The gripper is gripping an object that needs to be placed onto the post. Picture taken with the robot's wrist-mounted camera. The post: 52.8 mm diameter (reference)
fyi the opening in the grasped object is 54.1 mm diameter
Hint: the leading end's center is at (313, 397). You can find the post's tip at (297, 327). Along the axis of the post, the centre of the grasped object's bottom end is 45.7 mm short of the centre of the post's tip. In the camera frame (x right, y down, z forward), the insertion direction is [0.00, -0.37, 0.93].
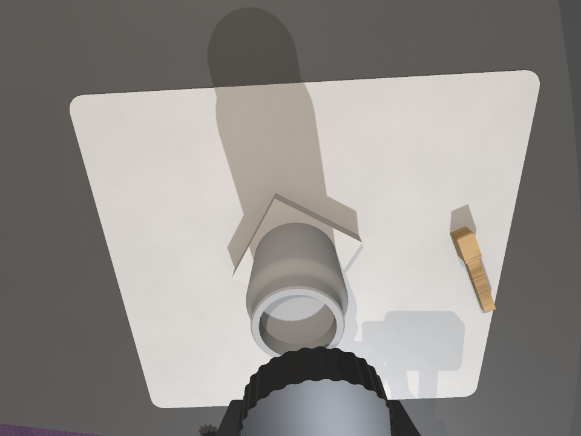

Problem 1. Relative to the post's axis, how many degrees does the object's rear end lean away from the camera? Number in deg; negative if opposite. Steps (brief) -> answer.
If it were straight, the object would be seen about 50° from end-on
It's seen about 54° from end-on
Its rear end leans 54 - 50 = 4° away from the camera, so its leading end points toward the camera
Final answer: 4
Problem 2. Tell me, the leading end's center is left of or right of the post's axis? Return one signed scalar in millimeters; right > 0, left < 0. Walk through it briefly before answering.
Leading end at (313, 397), post at (297, 327)
Gap along the axis ≈ 45.7 mm
Pushed straight on, it lands at (307, 325)
Its miss has a component of 10.3 px right
Scale that way ≈ 1.81 px/mm
Offset = 10.3 / 1.81 = 5.7 mm
Final answer: 5.7
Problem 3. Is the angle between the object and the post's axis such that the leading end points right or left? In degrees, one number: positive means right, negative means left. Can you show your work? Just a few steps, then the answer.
Leading end at (313, 397)
10 mm back along its center line: (316, 420)
If it were straight, that would be at (314, 419)
The difference has a component of 1.2 px right
At about 2.53 px/mm, that's 1.2 / 2.53 = 0.5 mm
Its rear end leans asin(0.5 / 10) = 3° that way, so its leading end points left
Final answer: -3
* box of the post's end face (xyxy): [252, 289, 343, 362]
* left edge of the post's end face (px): (252, 329)
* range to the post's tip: 19.3 cm
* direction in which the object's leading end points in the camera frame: [-0.05, -0.43, 0.90]
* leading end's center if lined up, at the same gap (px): (299, 400)
